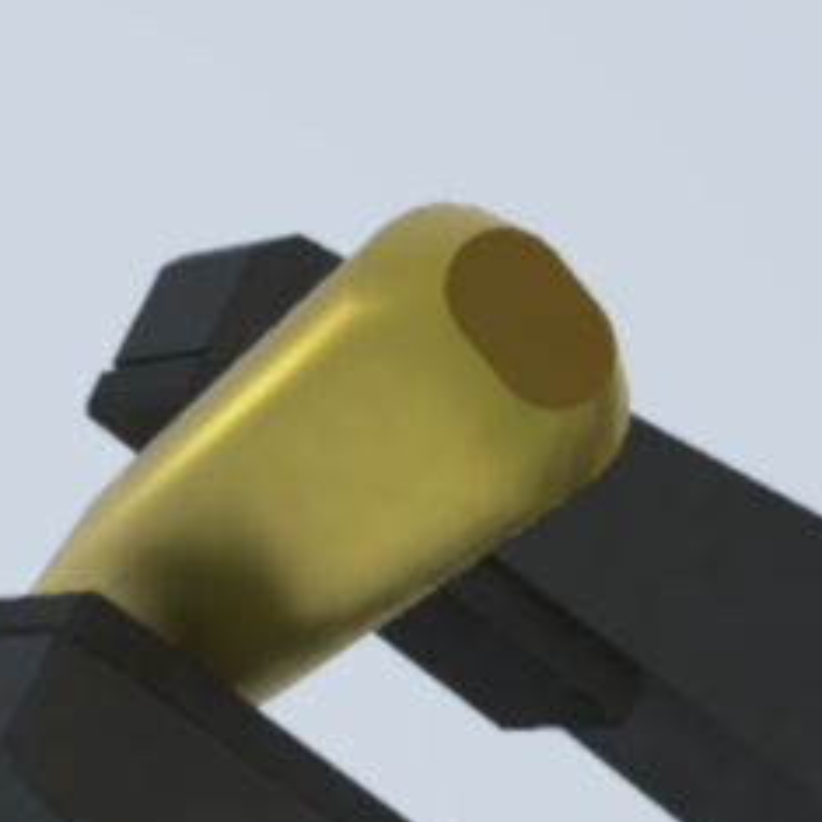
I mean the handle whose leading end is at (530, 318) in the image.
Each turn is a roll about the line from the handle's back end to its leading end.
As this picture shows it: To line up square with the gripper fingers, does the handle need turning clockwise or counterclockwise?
Counterclockwise
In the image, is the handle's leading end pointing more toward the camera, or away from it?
Toward
